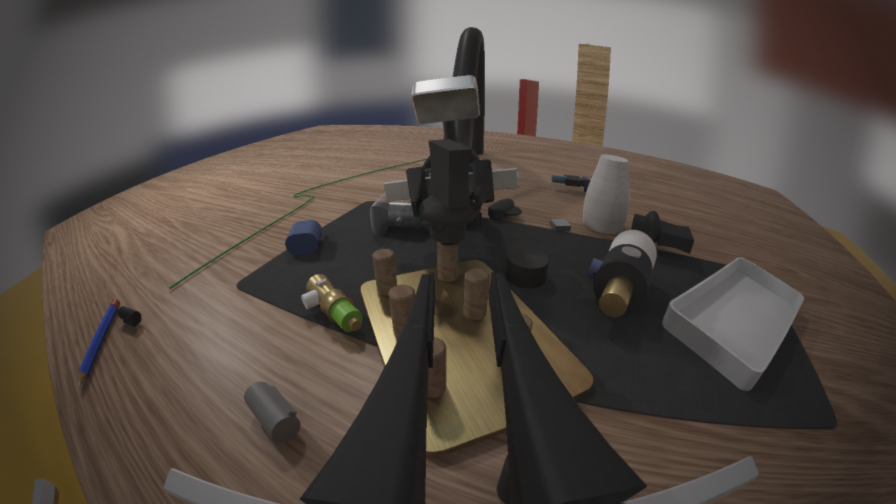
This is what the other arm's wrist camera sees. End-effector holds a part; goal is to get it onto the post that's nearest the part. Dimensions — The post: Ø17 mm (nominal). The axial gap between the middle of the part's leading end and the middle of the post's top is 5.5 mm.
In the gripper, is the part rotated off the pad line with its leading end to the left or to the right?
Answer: Left
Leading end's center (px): x=447, y=235
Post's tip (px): x=447, y=241
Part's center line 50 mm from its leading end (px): x=448, y=174
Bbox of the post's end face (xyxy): [438, 237, 456, 245]
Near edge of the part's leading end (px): x=447, y=243
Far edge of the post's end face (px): x=447, y=237
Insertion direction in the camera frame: [0.00, 0.88, 0.48]
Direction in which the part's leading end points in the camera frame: [-0.01, 0.88, 0.48]
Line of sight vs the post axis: 63.1°
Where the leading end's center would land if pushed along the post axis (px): x=447, y=241
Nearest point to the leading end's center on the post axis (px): x=447, y=235
